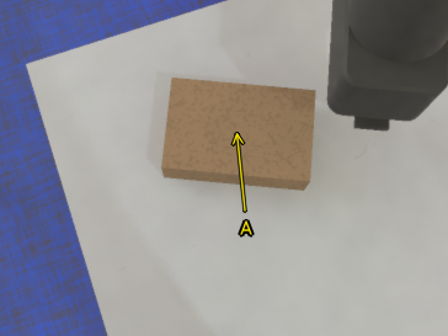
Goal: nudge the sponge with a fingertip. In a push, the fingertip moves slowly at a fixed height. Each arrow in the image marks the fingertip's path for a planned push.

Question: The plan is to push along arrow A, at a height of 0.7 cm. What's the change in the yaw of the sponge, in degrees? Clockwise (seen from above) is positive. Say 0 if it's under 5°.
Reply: 0

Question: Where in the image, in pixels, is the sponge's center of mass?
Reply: (238, 134)

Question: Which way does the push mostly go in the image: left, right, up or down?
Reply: up

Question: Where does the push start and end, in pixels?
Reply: From (245, 211) to (237, 133)
